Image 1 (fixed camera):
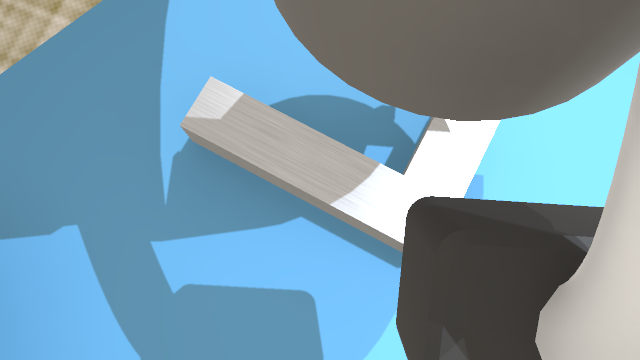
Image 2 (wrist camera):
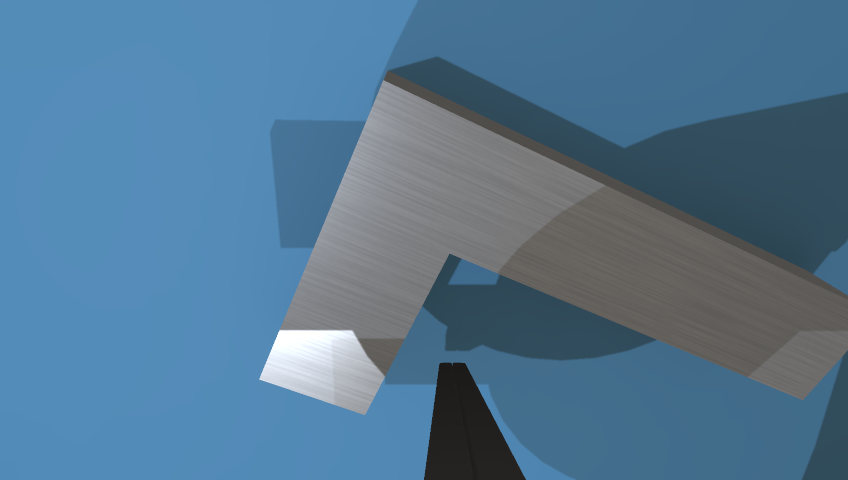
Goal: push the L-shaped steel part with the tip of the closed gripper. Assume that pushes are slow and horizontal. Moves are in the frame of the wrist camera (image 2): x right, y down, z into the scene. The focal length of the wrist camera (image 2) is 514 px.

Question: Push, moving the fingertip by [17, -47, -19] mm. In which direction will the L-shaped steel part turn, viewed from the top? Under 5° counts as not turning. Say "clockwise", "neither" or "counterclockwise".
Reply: clockwise

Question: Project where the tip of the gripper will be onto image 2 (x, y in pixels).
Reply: [552, 125]

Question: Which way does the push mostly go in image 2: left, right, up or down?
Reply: up

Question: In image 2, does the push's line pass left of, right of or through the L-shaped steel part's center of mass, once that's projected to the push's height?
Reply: Left of it

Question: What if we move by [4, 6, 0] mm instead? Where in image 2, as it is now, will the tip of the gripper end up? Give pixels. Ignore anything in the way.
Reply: [470, 399]
